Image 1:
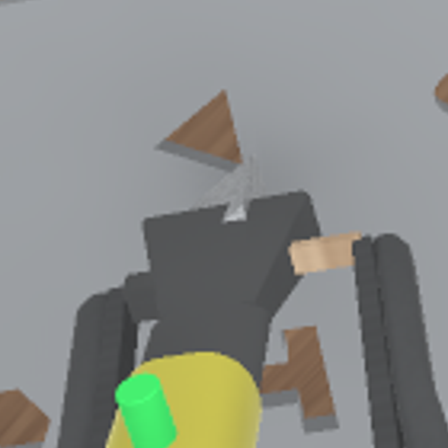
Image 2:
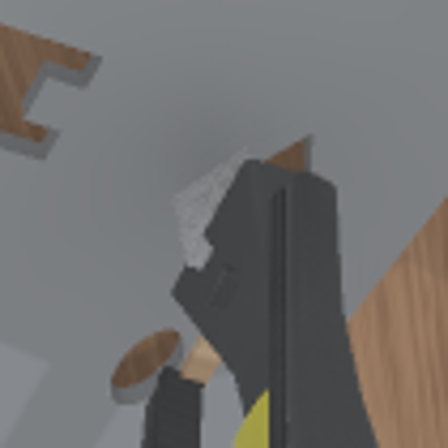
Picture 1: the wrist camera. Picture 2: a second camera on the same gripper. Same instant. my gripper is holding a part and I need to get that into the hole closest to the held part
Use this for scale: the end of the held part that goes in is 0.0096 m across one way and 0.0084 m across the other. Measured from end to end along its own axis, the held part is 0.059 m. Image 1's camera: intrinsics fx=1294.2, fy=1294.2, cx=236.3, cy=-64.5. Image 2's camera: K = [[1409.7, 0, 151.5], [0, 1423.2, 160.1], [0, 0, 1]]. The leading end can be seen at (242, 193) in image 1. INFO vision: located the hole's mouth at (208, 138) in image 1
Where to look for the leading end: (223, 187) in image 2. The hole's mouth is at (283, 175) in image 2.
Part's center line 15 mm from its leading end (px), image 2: (251, 280)
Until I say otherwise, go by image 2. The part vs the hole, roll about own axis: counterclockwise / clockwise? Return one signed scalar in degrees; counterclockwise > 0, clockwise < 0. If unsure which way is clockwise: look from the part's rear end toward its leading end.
+2.6
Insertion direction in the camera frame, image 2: [-0.15, -0.65, 0.75]
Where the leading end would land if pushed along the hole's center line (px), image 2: (220, 176)
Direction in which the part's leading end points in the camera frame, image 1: [0.13, -0.33, 0.94]
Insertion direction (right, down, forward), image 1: [0.07, -0.26, 0.96]
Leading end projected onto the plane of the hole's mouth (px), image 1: (243, 186)
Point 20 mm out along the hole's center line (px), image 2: (329, 312)
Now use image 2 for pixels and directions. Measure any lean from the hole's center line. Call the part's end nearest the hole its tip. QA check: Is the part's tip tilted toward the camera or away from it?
The tip is tilted 5.2° away from the camera.
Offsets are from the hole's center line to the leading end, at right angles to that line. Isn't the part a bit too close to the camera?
Yes
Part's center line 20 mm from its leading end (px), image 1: (216, 300)
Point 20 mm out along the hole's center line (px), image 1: (189, 225)
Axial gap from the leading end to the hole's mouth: 1.7 mm
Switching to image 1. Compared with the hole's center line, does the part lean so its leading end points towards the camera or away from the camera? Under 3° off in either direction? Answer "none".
Towards
